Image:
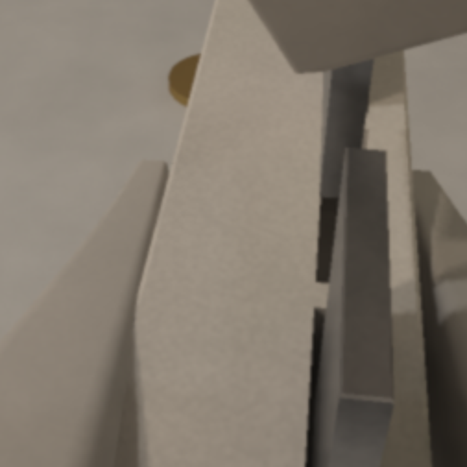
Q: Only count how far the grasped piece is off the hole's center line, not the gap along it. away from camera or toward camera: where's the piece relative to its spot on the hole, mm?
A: toward camera, 1 mm
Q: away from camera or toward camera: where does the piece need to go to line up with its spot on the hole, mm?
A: away from camera, 1 mm
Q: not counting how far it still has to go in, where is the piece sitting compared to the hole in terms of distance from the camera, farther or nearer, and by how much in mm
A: nearer, 1 mm
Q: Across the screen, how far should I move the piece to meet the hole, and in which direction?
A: 2 mm to the right
